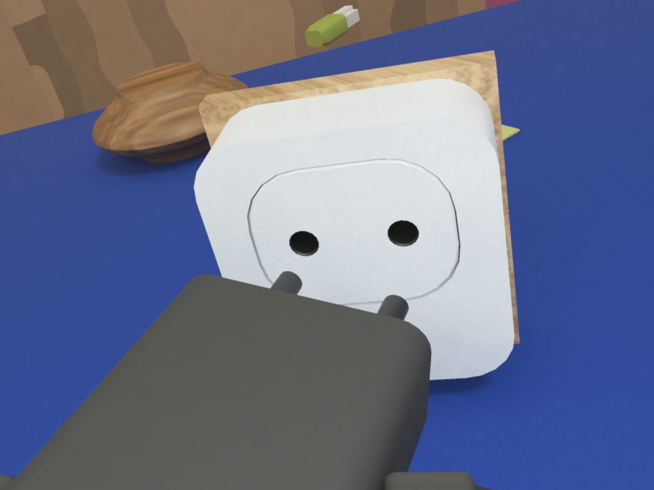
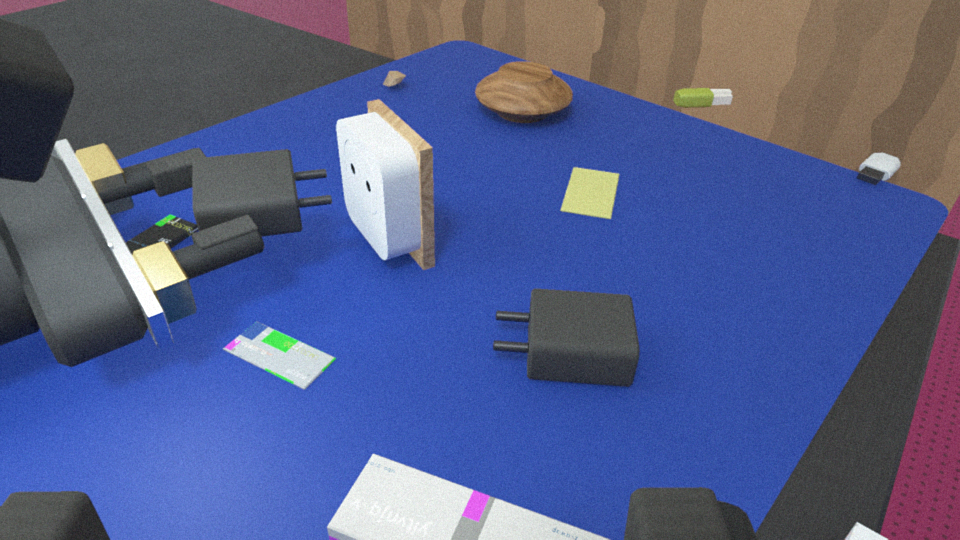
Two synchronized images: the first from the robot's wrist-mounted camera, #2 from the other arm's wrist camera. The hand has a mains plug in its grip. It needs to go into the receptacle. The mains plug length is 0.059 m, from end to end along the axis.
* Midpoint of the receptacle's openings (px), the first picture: (352, 238)
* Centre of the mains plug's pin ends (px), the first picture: (343, 291)
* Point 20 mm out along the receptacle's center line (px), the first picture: (340, 304)
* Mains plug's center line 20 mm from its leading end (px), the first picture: (295, 371)
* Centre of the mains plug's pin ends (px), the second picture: (329, 186)
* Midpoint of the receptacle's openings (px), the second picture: (360, 177)
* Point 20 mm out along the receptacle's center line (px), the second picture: (321, 187)
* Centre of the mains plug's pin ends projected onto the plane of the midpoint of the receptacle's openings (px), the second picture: (360, 177)
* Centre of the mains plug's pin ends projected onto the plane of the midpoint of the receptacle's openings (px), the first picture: (353, 240)
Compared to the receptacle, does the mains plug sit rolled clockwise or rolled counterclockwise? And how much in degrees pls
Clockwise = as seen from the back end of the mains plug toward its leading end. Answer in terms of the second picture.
10.6 degrees clockwise
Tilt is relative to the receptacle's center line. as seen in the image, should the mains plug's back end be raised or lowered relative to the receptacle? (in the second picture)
it should be lowered.
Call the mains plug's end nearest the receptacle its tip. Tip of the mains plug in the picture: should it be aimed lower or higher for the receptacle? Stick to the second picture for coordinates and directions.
higher
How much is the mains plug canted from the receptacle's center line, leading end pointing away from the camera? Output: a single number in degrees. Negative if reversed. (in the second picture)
-11.9
